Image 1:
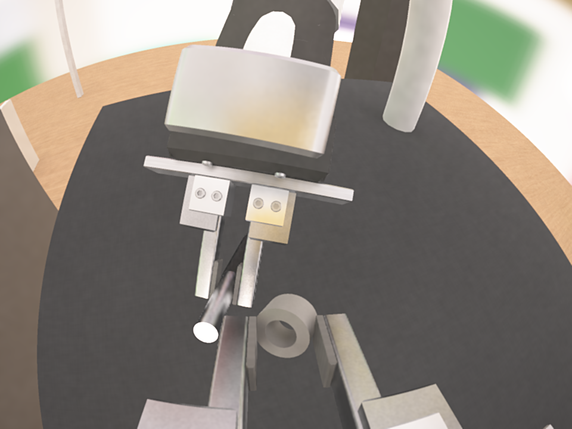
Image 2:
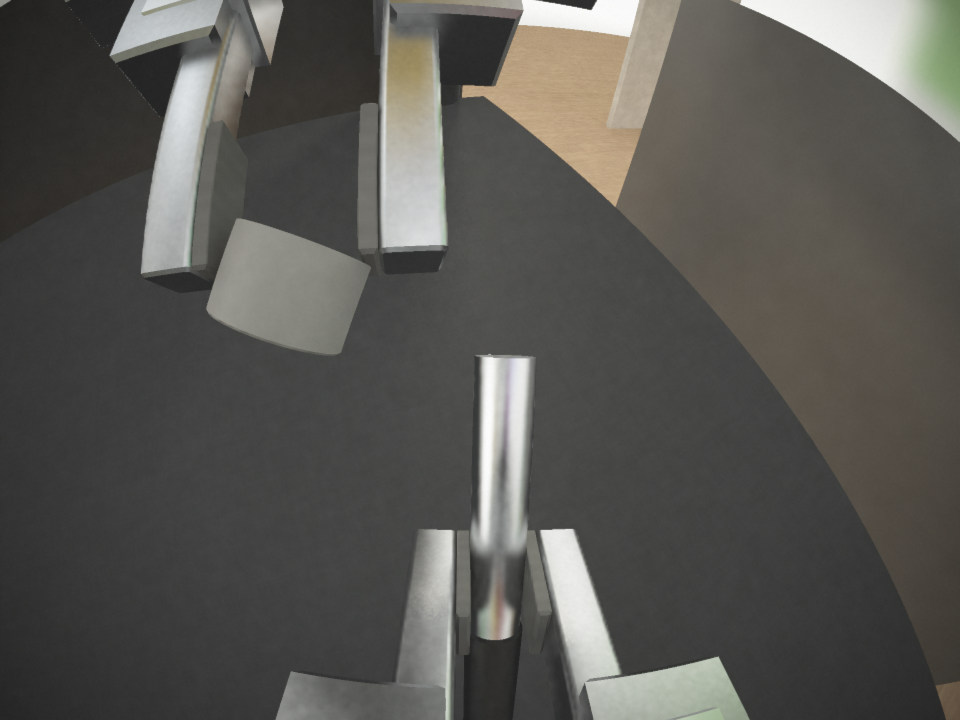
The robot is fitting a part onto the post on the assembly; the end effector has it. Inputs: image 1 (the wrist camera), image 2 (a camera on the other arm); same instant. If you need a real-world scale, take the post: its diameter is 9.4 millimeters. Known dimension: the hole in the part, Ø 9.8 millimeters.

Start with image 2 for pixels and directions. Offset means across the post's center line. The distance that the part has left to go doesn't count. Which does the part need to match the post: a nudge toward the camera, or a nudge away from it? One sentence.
It needs a nudge away from the camera.
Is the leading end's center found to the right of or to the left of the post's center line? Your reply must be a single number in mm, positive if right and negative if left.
-31.4
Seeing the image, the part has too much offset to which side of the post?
The left
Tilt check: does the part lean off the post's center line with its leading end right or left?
left
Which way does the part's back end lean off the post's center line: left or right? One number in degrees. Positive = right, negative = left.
18.6
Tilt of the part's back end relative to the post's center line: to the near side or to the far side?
near side
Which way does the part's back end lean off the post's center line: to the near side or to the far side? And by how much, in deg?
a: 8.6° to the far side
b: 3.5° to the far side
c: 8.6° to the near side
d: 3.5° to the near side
d
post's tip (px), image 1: (205, 332)
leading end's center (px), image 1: (291, 317)
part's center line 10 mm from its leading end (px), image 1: (281, 332)
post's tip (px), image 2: (505, 356)
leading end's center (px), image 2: (273, 330)
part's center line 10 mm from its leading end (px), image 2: (300, 251)
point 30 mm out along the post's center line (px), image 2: (510, 166)
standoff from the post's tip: 3.3 mm
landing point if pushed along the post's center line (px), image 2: (273, 357)
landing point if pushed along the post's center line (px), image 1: (291, 312)
